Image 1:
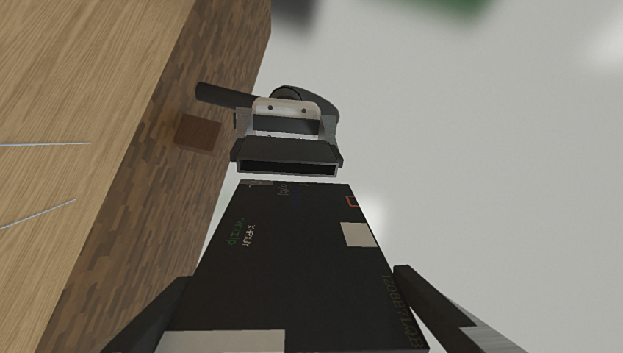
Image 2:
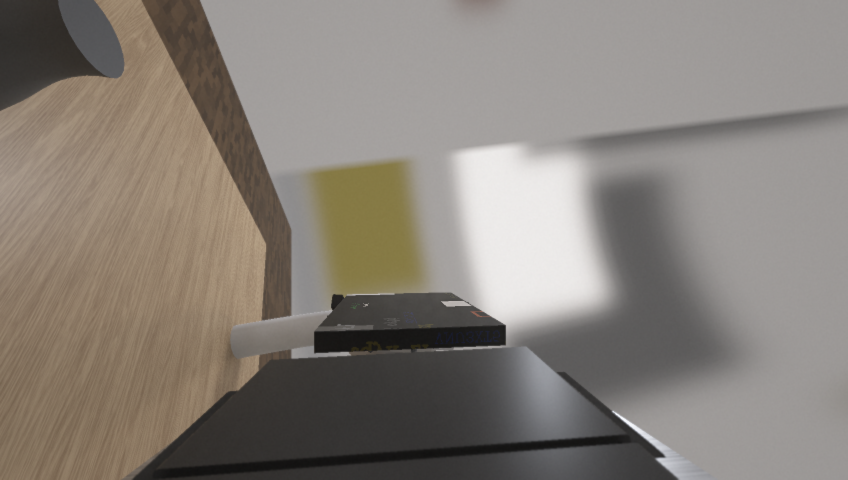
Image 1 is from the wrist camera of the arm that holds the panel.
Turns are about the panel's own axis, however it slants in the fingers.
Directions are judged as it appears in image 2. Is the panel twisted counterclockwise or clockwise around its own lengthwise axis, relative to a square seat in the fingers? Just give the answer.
Counterclockwise
